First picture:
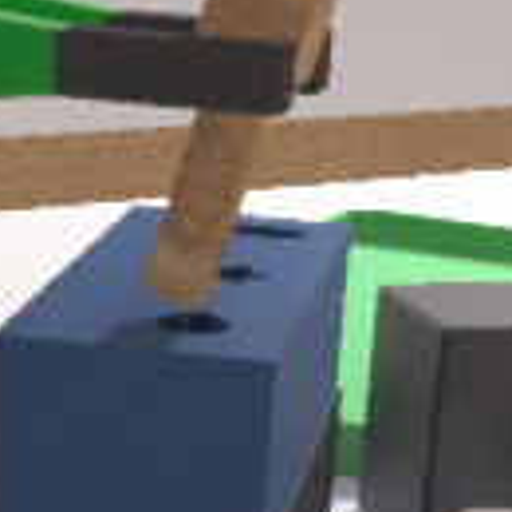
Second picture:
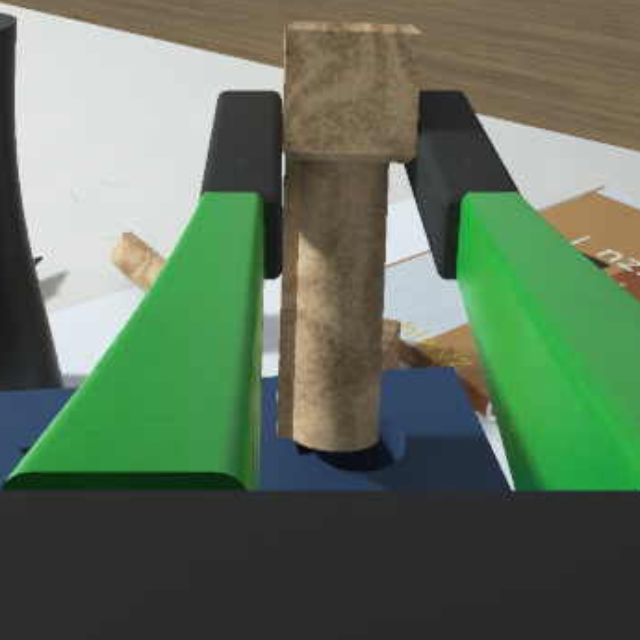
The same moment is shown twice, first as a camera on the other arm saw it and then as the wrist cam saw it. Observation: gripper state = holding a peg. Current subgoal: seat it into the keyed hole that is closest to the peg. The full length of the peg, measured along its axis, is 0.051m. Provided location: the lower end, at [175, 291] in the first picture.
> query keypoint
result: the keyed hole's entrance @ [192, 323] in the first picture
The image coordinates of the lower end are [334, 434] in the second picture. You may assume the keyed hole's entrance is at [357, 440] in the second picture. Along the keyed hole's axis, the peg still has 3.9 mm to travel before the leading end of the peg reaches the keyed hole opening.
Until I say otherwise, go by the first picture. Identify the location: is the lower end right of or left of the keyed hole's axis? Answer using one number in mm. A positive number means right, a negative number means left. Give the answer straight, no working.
-3
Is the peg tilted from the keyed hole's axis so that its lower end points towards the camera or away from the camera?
Away
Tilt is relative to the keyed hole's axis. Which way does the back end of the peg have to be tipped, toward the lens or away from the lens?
Away from the lens
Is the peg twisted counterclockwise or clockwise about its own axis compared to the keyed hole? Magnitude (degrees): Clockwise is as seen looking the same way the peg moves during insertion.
6° clockwise
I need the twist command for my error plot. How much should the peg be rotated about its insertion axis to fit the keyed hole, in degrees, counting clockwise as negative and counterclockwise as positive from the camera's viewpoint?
6°
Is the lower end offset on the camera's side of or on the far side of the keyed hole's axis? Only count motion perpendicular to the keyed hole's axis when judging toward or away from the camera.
Far side
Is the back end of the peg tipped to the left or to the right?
right
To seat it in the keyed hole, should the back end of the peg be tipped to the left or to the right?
left
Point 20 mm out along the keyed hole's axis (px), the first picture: [199, 193]
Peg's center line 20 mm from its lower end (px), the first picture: [215, 171]
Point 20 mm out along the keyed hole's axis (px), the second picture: [362, 306]
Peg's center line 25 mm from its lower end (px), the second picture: [341, 239]
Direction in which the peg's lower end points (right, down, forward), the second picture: [-0.03, 1.00, 0.08]
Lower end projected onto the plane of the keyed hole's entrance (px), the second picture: [334, 460]
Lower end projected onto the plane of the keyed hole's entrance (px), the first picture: [174, 316]
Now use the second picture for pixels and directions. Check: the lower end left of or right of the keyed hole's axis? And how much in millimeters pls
3 mm left
